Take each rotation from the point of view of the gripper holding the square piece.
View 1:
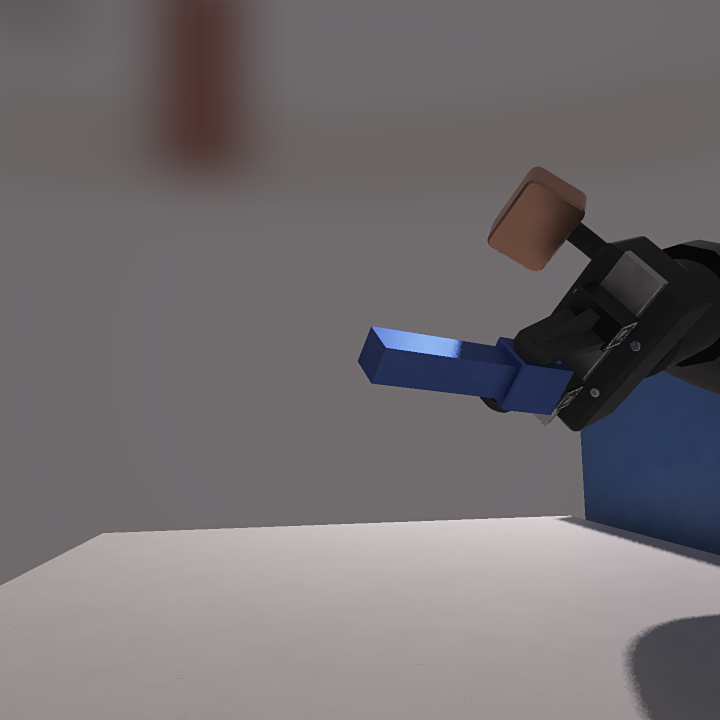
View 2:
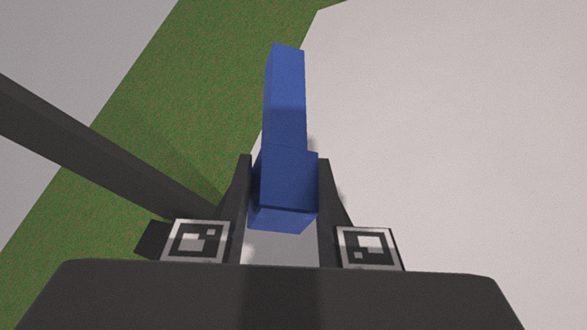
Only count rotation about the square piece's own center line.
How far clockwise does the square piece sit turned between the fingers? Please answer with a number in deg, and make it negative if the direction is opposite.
+14.1
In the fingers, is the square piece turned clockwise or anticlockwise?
clockwise
